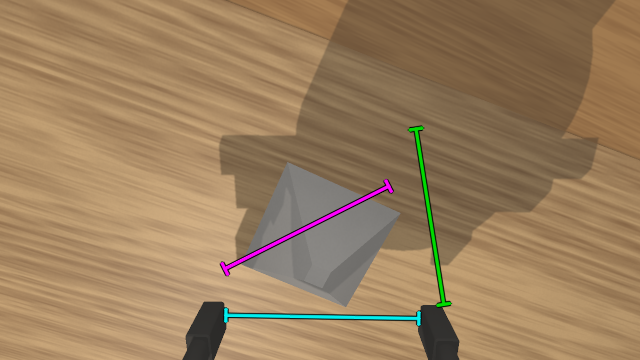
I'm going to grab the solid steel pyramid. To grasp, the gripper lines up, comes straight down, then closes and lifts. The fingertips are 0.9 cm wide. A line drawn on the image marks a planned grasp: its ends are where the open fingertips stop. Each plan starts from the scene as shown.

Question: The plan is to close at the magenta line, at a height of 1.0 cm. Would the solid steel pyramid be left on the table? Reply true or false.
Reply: true

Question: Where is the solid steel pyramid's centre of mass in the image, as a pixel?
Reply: (318, 248)

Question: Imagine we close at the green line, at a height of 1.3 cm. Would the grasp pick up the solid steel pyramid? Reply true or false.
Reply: false
